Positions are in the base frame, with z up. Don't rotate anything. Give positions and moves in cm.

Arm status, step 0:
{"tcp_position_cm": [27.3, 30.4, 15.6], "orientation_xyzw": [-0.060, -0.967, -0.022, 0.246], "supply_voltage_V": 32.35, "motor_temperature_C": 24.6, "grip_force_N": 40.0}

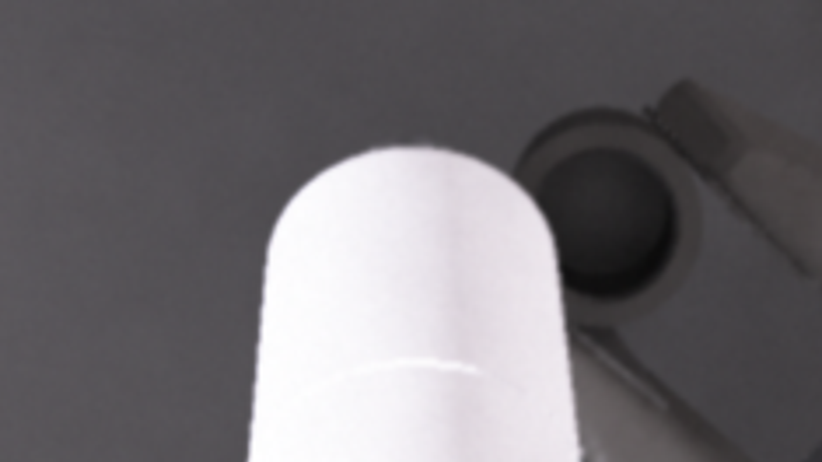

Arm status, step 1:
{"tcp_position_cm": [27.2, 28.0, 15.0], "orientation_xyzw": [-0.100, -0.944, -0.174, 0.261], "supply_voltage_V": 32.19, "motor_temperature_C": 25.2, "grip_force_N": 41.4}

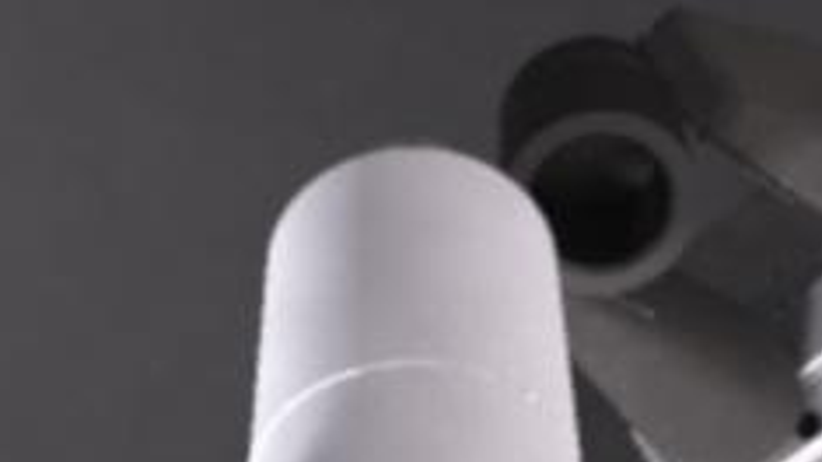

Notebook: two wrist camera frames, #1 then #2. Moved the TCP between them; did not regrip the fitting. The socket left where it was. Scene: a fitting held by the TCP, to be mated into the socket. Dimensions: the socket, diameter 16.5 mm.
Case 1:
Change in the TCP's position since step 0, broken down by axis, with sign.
[-0.1, -2.4, -0.6]

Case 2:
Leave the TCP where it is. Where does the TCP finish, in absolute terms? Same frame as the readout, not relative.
[27.2, 28.0, 15.0]
